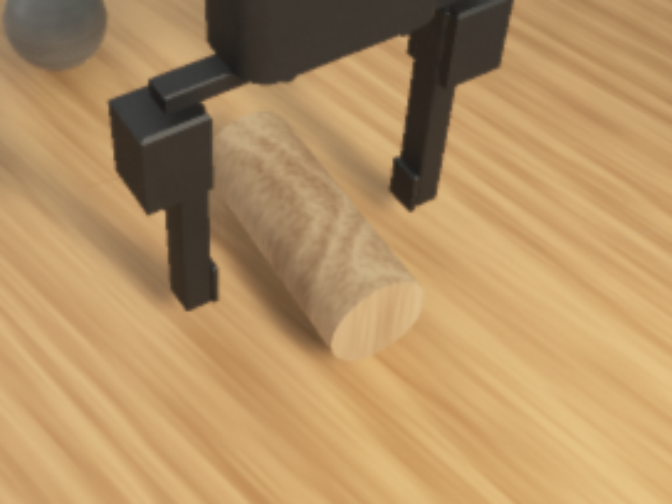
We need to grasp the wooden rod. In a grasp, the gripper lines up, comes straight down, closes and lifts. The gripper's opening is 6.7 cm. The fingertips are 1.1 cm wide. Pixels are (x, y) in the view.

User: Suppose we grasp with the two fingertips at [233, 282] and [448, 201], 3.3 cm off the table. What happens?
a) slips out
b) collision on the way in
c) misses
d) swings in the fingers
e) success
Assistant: c
